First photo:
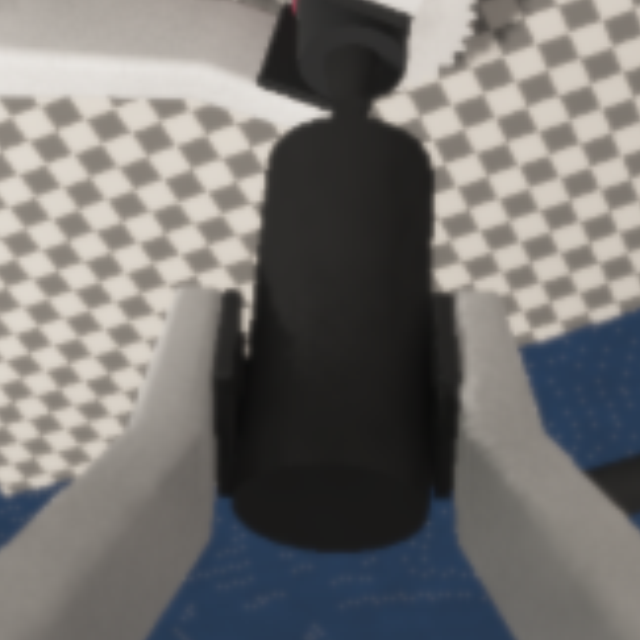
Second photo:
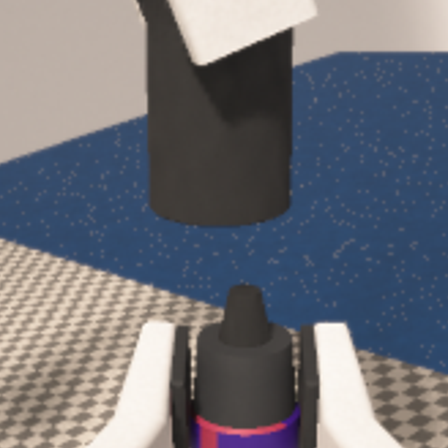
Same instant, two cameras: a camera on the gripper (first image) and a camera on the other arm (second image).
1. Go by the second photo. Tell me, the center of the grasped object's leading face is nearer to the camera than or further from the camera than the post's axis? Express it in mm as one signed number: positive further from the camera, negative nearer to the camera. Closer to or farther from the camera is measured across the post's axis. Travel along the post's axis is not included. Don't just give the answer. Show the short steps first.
The second photo: leading end at (220, 205), post at (245, 289)
The first photo: leading end at (350, 169), post at (351, 108)
Let g be the gap along the axis, d the offset away from the second photo's camera, and s the offset to the right in the second photo
s ≈ -3.2 mm
In the second photo it looks 10.9 mm out along the axis: 0.93 g + 0.36 d = 10.9
In the first photo it looks 0.0 mm across the axis (right is positive): 0.97 d - 0.26 s = 0.0
Solving: g = 12.1 mm, d = -0.9 mm
Answer: -0.9
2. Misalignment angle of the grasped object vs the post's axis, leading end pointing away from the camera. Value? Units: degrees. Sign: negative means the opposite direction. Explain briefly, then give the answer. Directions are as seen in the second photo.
If it were straight, the grasped object would be seen about 74° from end-on
It's seen about 72° from end-on
Its rear end leans 74 - 72 = 2° nearer to the camera, so its leading end points further from the camera
Answer: 2
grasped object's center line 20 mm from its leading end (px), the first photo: (341, 321)
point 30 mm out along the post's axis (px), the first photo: (345, 324)
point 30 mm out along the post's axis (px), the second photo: (245, 65)
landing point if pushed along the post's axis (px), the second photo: (220, 292)
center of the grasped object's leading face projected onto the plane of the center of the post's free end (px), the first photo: (352, 88)
